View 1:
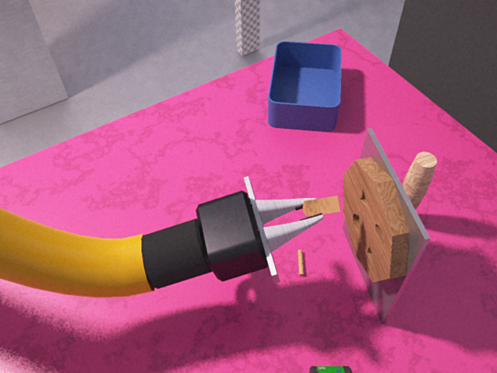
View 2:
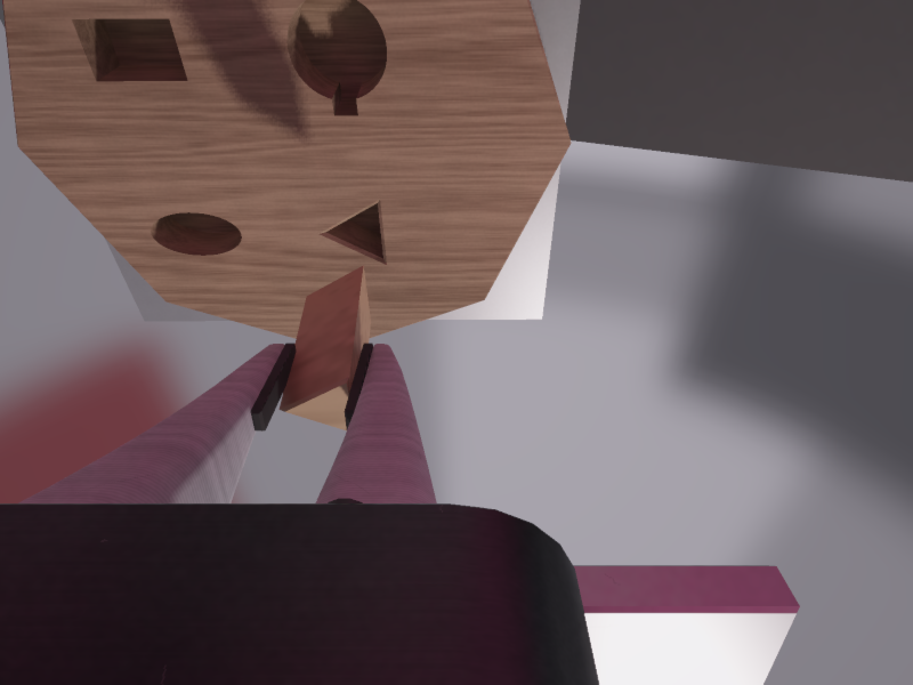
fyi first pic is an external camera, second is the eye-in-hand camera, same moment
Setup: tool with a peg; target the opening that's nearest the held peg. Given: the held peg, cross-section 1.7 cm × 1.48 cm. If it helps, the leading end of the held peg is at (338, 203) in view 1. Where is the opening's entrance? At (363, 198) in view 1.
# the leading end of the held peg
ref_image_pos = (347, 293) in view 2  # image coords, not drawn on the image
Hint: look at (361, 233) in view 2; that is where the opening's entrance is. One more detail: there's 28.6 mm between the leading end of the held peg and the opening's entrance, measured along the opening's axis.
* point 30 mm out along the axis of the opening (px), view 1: (337, 204)
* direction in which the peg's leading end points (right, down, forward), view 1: [0.98, -0.15, 0.09]
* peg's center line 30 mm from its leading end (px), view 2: (333, 380)
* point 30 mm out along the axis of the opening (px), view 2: (346, 297)
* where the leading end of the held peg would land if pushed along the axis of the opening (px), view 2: (361, 233)
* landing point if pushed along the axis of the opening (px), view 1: (363, 198)
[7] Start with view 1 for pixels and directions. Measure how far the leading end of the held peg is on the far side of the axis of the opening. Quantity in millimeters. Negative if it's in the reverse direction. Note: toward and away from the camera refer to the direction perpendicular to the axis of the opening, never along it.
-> 0
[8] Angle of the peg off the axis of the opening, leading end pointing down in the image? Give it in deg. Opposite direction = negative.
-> 2
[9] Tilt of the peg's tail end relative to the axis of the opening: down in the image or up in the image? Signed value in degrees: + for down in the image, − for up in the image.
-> -2
